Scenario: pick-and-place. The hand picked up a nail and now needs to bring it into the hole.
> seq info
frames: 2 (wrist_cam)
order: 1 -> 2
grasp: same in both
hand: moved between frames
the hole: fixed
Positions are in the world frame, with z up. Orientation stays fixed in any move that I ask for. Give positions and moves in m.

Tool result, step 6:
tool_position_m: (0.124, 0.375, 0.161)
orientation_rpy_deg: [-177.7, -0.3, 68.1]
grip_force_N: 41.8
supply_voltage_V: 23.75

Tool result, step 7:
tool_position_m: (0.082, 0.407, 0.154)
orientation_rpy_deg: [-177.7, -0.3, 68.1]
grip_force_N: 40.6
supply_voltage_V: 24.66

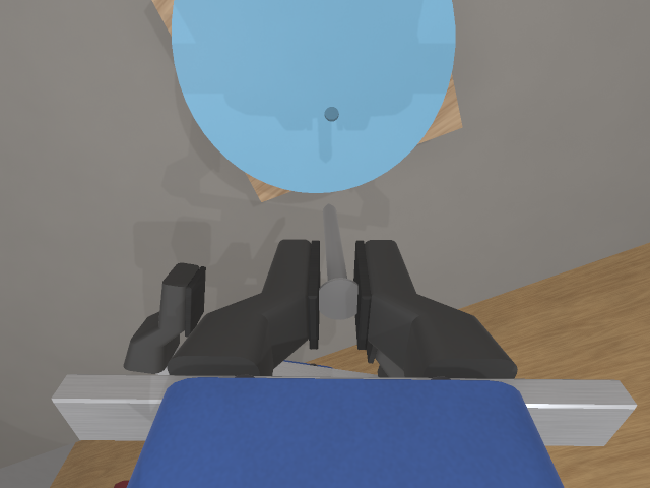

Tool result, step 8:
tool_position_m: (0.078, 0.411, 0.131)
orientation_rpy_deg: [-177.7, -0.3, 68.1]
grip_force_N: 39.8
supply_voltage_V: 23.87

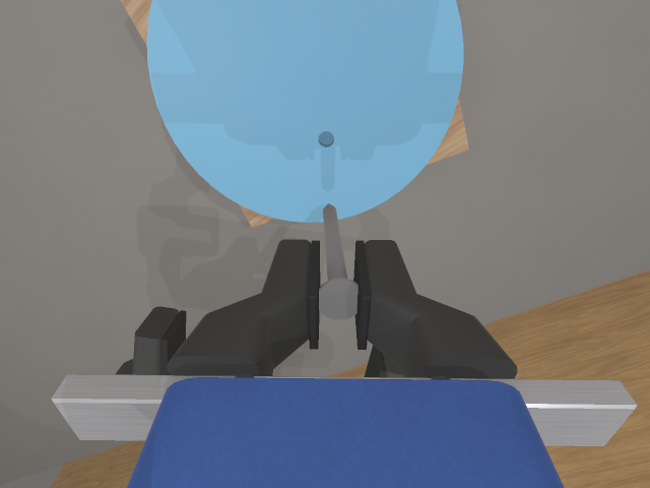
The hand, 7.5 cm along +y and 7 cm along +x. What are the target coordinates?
(0.148, 0.486, 0.131)
